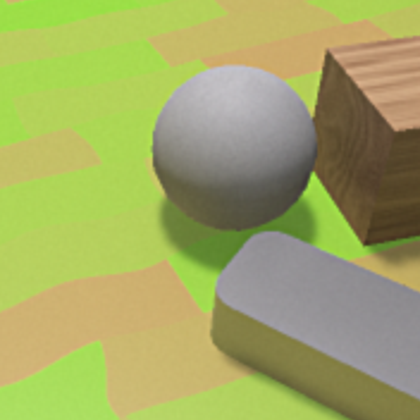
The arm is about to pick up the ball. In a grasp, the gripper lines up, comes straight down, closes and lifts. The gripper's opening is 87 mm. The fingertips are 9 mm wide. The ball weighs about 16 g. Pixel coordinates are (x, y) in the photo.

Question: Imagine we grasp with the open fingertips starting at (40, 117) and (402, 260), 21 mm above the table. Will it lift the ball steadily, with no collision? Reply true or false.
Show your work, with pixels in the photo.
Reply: Way in: clear.
The fingers overlap it by 12 mm from their tips.
They only catch its edge, so the first finger pushes it aside.
Answer: false
